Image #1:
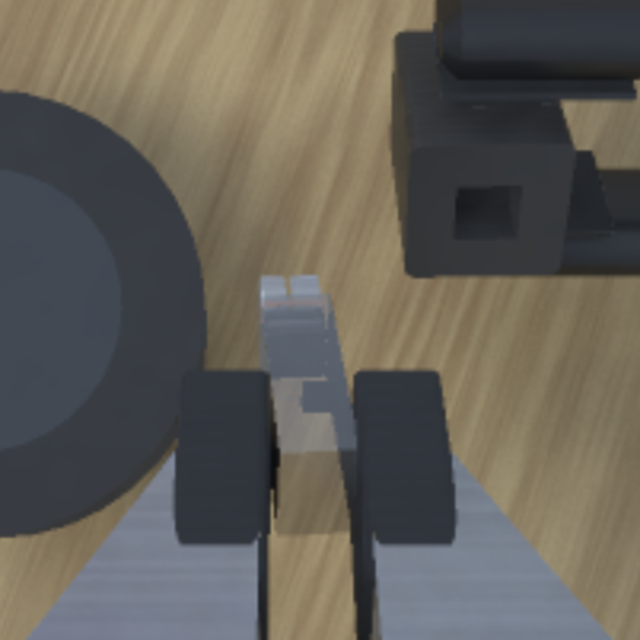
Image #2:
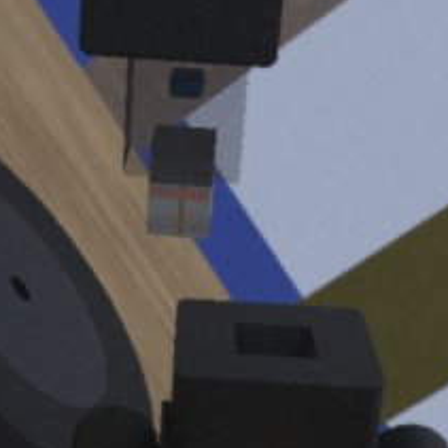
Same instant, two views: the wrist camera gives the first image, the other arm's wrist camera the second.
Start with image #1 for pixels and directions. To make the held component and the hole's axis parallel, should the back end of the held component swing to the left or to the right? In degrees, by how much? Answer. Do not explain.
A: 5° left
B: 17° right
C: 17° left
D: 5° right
A

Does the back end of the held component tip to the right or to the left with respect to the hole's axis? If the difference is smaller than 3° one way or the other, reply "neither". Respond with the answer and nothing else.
right

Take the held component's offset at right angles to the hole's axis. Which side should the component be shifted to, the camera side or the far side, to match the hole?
The camera side, 6.2 mm.

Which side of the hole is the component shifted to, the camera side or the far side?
The far side, 6.2 mm.

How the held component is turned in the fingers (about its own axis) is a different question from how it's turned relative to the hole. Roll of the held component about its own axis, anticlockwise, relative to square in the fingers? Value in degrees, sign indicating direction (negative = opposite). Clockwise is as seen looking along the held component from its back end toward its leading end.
-2

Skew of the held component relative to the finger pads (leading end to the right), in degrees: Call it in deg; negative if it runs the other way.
-5

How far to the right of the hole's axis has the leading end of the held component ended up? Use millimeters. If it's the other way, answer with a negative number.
-21.7

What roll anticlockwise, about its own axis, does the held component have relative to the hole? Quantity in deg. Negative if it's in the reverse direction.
-3

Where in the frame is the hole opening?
(487, 213)

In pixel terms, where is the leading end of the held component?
(287, 297)

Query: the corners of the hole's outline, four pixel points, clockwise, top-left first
(456, 187), (522, 185), (517, 238), (452, 240)

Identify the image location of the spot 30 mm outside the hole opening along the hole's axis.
(529, 418)

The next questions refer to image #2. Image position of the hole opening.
(274, 339)

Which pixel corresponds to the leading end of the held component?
(179, 225)

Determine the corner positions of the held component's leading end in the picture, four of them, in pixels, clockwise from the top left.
(151, 210), (210, 215), (207, 239), (146, 235)

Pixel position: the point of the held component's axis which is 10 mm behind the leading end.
(185, 130)

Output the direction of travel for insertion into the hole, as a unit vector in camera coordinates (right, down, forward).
[-0.03, 0.93, 0.37]

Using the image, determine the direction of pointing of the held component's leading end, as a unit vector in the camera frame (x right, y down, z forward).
[-0.03, 0.89, 0.45]

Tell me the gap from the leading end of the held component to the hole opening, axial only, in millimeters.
2.8

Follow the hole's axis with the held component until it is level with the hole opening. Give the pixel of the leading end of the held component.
(177, 251)

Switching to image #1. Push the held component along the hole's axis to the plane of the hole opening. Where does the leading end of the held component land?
(287, 281)

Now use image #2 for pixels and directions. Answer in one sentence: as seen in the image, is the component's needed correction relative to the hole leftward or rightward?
Its needed correction is rightward.

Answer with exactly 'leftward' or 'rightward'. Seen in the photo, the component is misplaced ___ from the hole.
leftward
